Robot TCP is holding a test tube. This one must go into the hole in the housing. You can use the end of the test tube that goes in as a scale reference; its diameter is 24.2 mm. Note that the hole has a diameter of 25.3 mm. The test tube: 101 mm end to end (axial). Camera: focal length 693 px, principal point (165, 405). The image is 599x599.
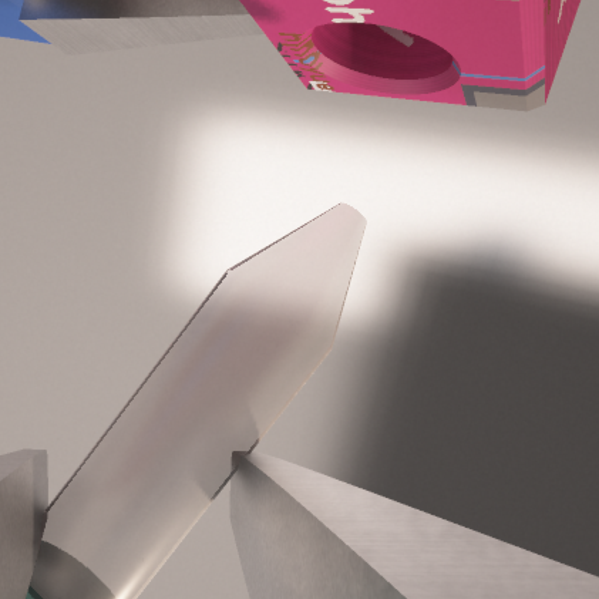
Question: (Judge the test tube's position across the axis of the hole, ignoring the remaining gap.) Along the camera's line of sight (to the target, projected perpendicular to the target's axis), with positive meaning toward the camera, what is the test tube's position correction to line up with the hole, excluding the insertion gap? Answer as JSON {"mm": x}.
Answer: {"mm": -2}
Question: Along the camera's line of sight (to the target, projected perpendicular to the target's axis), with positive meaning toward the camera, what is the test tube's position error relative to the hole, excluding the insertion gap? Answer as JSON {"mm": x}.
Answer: {"mm": 2}
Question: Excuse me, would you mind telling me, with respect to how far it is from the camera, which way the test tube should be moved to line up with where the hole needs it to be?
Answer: Farther from the camera
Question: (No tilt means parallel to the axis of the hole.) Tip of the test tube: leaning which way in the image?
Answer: Right
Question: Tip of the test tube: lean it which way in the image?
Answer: Left
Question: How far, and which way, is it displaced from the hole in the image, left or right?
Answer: 4 mm right
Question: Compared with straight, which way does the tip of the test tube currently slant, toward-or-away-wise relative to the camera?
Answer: Away from the camera
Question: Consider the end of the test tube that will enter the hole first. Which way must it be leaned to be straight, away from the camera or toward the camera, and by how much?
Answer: Toward the camera, 6°
